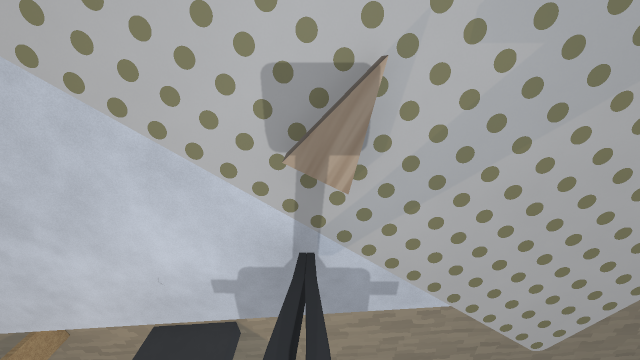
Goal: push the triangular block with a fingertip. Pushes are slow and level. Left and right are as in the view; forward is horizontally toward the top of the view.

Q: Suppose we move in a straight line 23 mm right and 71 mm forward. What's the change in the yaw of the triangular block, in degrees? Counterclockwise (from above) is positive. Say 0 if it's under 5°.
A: 29

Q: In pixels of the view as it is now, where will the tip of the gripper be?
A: (348, 164)

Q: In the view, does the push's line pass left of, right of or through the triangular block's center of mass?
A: Right of it

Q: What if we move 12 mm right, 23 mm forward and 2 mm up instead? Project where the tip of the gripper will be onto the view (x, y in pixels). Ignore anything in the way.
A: (325, 240)
